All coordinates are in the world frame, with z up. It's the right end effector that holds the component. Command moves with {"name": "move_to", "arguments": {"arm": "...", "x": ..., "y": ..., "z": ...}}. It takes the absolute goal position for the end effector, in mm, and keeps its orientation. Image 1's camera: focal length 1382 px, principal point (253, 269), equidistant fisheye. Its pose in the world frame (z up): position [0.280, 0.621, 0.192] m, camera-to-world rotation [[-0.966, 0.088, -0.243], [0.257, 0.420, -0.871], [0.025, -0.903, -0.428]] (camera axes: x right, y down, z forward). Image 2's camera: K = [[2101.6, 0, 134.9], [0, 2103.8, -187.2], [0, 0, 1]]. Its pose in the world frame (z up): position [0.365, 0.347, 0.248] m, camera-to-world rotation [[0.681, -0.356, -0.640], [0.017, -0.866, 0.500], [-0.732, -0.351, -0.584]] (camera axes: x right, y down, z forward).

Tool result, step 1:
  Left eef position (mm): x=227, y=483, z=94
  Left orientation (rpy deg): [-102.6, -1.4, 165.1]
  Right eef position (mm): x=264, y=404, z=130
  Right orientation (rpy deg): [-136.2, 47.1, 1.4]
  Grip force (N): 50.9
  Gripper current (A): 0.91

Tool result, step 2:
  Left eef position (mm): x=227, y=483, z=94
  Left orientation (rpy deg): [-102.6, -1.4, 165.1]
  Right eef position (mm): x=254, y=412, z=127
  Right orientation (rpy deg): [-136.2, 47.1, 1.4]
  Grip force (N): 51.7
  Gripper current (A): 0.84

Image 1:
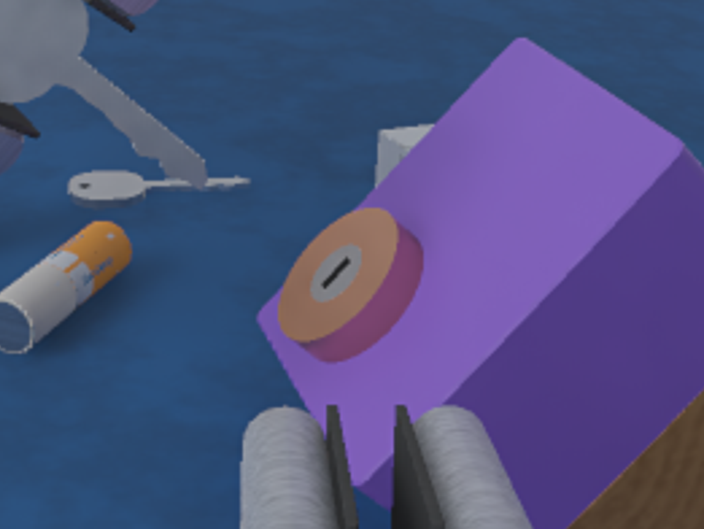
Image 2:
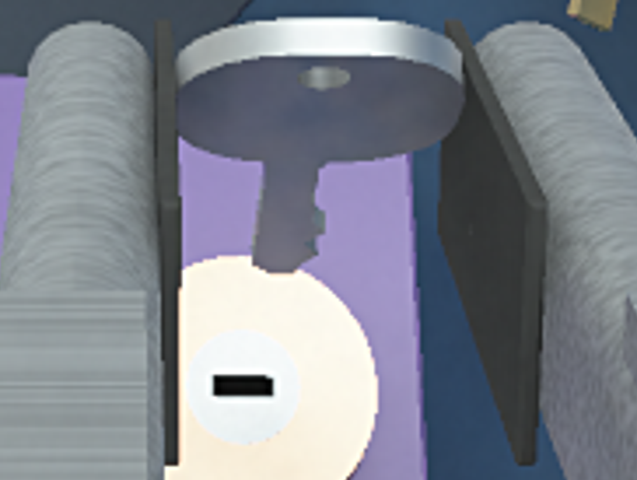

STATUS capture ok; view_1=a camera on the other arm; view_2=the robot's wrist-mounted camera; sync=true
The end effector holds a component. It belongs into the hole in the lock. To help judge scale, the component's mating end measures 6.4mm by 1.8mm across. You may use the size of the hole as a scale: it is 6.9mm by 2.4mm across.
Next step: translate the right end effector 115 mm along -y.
{"name": "move_to", "arguments": {"arm": "right", "x": 254, "y": 297, "z": 127}}
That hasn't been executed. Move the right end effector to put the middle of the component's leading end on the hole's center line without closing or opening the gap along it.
{"name": "move_to", "arguments": {"arm": "right", "x": 252, "y": 409, "z": 129}}
